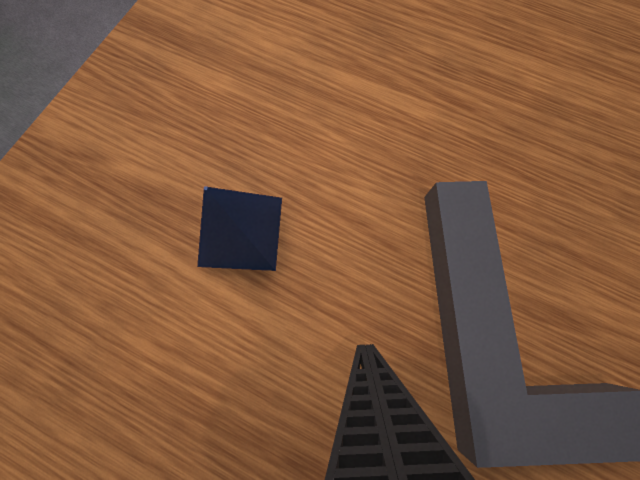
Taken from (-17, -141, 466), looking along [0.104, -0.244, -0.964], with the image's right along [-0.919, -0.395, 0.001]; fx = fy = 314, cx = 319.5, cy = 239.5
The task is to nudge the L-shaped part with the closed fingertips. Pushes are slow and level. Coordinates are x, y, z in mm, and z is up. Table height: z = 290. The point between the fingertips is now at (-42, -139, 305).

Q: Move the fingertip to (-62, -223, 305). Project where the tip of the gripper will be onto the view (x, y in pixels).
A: (456, 215)

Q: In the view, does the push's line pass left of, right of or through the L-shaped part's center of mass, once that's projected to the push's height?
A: Left of it

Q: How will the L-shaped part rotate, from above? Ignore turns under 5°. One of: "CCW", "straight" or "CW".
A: CW
